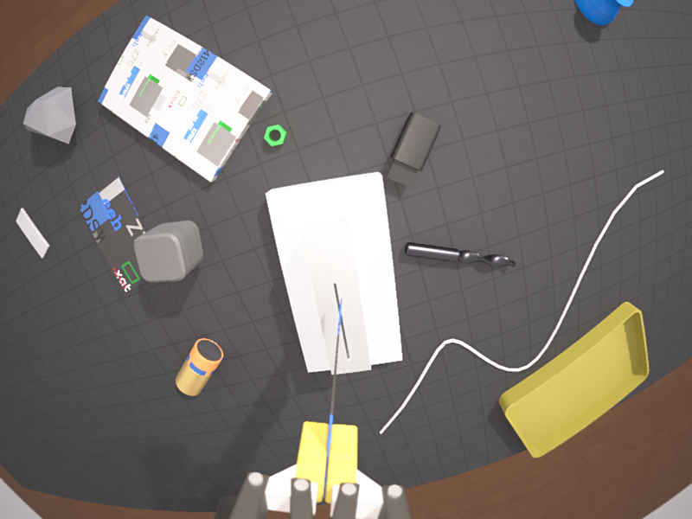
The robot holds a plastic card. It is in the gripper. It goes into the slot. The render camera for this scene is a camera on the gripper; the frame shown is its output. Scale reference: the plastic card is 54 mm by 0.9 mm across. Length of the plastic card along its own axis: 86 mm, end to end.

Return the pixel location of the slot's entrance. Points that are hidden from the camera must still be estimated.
(342, 324)

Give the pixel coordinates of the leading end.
(337, 340)

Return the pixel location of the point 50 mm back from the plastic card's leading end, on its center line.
(332, 399)

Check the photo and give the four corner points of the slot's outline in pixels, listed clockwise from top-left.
(333, 284), (336, 284), (349, 358), (347, 358)

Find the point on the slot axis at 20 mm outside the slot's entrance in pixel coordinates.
(342, 342)

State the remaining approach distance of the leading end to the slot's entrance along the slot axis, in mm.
16 mm

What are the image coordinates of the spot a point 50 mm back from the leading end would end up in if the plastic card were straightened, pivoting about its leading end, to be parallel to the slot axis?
(336, 399)

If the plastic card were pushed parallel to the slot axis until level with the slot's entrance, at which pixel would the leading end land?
(337, 325)

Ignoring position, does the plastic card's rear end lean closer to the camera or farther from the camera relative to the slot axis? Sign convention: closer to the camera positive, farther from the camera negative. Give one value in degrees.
0

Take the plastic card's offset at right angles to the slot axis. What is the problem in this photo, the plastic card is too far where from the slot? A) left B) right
A

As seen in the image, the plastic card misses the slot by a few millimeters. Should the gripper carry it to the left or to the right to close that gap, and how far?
To the right, 2 mm

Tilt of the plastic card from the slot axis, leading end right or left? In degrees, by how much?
right, 2°

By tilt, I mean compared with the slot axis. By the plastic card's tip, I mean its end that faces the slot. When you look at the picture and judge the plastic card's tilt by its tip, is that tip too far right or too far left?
The tip is too far right.

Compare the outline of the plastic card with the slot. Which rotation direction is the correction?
Counterclockwise

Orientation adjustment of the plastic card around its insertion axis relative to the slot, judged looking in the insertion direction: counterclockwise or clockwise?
counterclockwise

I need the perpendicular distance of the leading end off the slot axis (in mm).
3 mm
